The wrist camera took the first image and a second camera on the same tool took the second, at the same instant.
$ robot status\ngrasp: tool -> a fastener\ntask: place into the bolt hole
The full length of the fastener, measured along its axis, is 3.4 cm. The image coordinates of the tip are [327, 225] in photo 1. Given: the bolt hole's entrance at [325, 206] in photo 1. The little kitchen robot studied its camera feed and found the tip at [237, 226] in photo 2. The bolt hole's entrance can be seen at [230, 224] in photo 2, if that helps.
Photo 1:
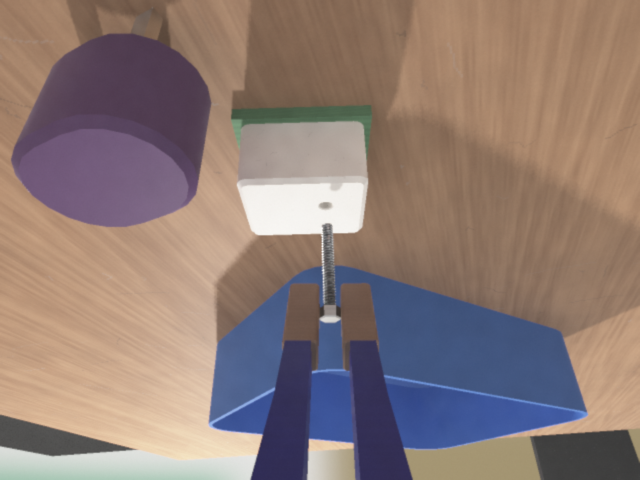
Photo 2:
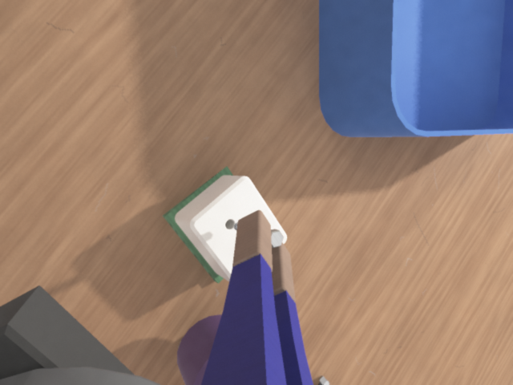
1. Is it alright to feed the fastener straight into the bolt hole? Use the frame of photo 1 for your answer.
Yes. It's lined up and straight, so slide it straight in.
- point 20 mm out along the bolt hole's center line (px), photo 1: [327, 257]
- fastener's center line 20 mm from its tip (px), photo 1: [328, 279]
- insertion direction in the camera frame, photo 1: [-0.02, -0.89, 0.46]
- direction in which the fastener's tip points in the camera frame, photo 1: [-0.02, -0.89, 0.46]
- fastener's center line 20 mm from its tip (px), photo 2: [258, 233]
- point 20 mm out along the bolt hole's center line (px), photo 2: [250, 231]
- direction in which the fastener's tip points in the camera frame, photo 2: [-0.49, -0.06, 0.87]
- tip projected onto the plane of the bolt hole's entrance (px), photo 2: [230, 224]
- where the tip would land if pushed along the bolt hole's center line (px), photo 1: [326, 206]
